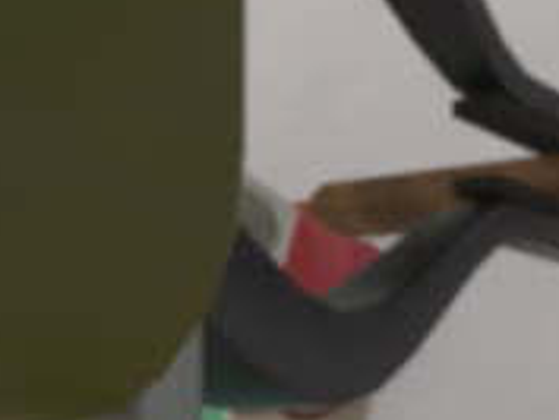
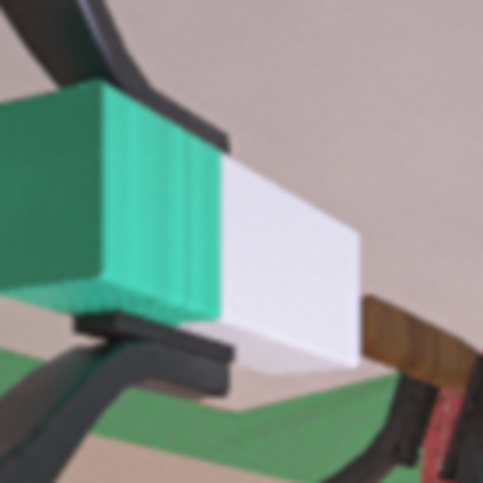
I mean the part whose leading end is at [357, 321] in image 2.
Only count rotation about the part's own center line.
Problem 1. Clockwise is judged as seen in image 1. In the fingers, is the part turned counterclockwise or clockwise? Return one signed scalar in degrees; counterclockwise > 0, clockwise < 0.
-22
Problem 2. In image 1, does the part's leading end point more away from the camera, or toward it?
away
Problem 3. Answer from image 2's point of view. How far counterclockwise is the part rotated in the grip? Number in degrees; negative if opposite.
22
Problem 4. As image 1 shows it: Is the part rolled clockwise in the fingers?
yes
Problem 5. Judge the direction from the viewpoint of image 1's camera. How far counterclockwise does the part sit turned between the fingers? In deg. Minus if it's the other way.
-22
